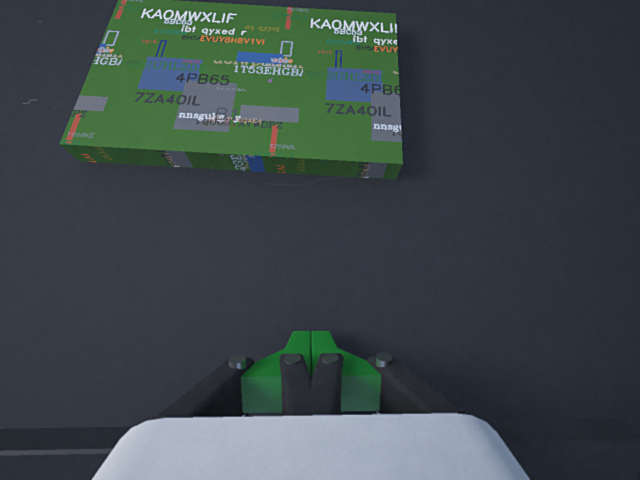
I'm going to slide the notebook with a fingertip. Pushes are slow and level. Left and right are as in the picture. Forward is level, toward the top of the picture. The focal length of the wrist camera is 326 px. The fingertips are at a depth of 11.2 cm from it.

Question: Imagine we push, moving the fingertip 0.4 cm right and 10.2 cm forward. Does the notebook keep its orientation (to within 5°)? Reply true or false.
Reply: false
